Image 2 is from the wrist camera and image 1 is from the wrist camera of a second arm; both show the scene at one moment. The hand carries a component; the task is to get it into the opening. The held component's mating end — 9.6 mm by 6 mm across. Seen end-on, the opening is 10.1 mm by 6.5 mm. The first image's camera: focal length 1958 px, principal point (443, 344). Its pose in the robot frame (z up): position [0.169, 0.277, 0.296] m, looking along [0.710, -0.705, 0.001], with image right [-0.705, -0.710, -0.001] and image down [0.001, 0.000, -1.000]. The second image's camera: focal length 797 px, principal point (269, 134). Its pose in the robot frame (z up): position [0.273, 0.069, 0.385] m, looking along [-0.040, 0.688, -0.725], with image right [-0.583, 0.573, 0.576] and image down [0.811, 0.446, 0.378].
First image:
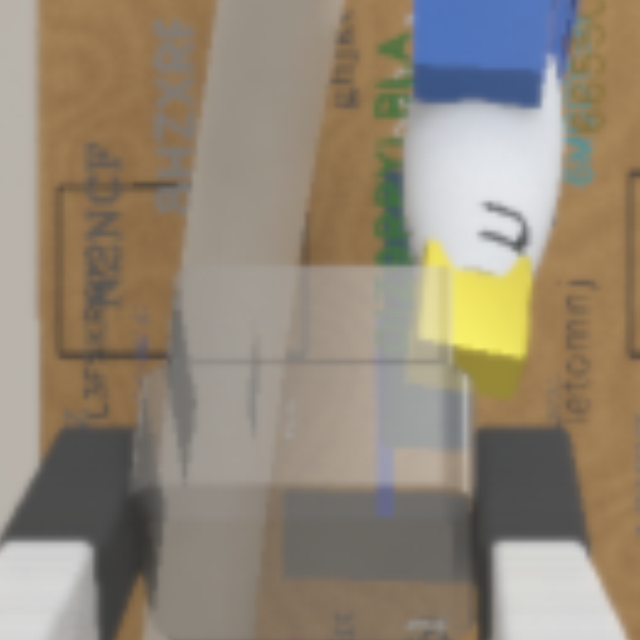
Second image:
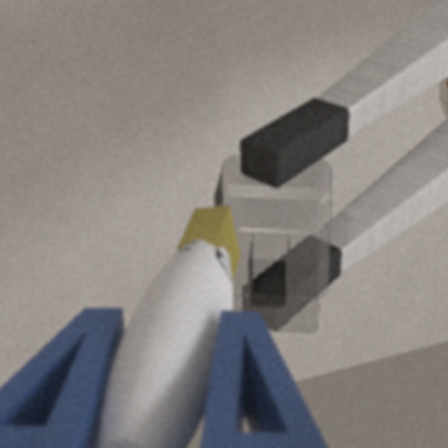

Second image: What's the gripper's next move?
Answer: Tilt the component's tail end 3.4 degrees right and 3.4 degrees to the far side, pivoting on its tip. Turn it 10.6 degrees clockwise, as seen from its tail end. Shift the component 9 mm right and 11 mm to the far side. Then guide it straight in.
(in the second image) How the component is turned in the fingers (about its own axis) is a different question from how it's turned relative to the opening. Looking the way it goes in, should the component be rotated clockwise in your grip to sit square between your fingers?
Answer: Yes
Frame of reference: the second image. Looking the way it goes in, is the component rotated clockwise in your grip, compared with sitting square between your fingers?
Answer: No
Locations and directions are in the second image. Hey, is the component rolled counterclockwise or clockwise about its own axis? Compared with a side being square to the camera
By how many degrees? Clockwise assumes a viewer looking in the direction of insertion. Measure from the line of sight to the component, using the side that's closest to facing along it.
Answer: counterclockwise, 29.1 degrees
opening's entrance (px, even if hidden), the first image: (319, 336)
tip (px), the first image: (465, 369)
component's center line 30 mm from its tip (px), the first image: (484, 135)
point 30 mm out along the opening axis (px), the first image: (332, 83)
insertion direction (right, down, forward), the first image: [0.00, 0.77, -0.64]
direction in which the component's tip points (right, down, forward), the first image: [-0.07, 0.73, -0.68]
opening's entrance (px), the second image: (267, 283)
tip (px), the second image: (218, 231)
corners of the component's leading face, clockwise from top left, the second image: (195, 208), (229, 205), (240, 254), (206, 257)
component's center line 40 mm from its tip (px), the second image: (152, 407)
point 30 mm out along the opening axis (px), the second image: (248, 420)
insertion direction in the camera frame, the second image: [0.08, -0.46, 0.89]
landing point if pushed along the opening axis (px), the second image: (220, 222)
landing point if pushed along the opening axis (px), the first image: (465, 395)
